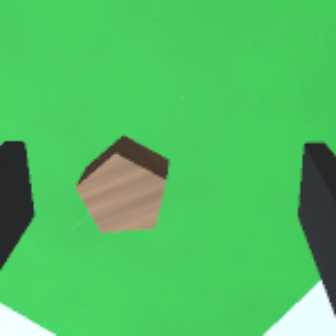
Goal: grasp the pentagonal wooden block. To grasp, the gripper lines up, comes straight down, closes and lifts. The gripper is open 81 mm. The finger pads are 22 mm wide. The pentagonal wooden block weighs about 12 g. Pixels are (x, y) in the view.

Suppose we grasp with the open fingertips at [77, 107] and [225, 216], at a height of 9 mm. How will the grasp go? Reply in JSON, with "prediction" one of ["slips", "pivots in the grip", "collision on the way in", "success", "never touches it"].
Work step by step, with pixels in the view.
Way in: clear.
The fingers overlap it by 12 mm from their tips.
Width at the pads: 31 mm
Once gripped, the pads press on it about 20° from head-on.
Weight: about 12 g
Center of mass: [126, 185], 12 mm horizontally from the middle of where it's gripped
The pads can hold that.
Answer: {"prediction": "success"}
